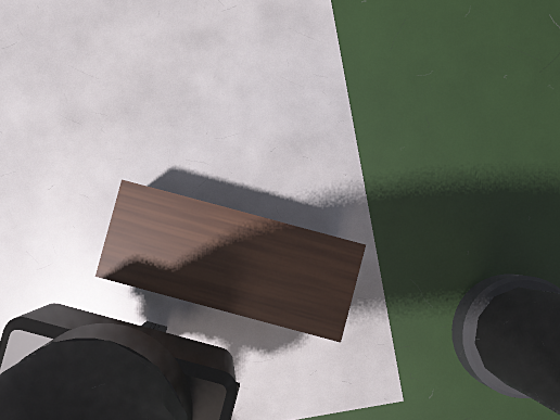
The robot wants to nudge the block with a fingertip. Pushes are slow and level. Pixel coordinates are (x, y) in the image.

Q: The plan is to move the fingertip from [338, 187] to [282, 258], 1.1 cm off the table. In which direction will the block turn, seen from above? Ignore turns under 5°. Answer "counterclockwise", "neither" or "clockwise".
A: clockwise

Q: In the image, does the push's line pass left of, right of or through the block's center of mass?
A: Right of it

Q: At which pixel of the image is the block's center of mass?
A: [229, 258]

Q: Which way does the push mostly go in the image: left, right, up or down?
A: down
